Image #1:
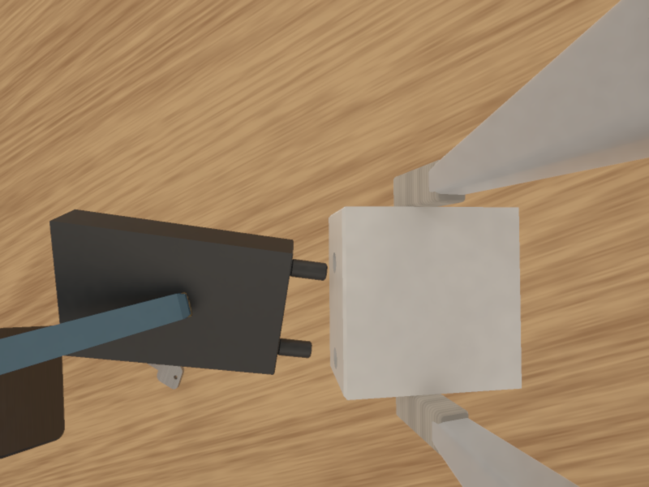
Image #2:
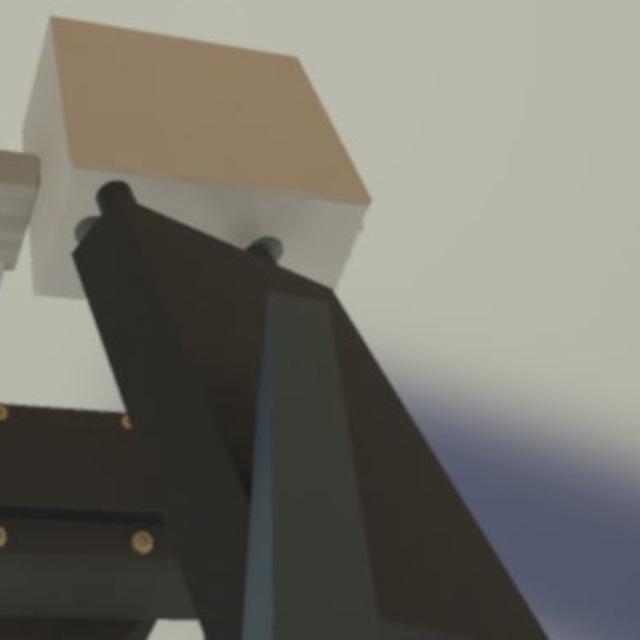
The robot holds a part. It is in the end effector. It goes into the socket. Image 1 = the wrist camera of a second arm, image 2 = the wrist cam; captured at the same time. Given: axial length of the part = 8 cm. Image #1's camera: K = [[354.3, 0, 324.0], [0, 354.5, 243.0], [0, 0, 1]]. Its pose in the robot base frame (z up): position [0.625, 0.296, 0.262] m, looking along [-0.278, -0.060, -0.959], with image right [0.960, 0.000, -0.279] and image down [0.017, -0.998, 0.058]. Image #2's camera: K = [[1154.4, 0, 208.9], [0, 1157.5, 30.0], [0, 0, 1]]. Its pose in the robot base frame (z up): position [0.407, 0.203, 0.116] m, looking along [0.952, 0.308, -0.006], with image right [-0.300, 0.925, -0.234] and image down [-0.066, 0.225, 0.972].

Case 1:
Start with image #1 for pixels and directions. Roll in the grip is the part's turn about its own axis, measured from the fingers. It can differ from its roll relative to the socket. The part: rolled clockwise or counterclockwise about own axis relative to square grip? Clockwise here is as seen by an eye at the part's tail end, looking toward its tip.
Clockwise
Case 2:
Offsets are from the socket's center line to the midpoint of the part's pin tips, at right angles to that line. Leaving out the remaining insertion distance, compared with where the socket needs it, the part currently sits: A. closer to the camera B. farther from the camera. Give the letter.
B
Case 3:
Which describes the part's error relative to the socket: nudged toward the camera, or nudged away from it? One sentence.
It's nudged away from the camera.
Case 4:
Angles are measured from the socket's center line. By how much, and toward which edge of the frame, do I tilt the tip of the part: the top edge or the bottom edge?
8° toward the top edge
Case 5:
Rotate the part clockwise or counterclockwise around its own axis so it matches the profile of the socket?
Counterclockwise
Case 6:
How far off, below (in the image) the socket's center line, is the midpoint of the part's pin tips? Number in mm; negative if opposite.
1
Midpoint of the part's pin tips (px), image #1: [318, 312]
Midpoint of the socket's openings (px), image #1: [334, 310]
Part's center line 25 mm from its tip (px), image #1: [244, 304]
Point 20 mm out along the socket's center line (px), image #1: [272, 312]
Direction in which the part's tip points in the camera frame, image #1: [0.98, 0.14, 0.12]
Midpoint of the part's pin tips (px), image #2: [185, 225]
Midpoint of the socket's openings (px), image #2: [181, 242]
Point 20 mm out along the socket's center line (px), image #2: [201, 319]
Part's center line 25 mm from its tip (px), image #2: [236, 327]
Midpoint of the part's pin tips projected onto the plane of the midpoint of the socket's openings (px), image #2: [181, 208]
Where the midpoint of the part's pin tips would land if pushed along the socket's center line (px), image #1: [331, 312]
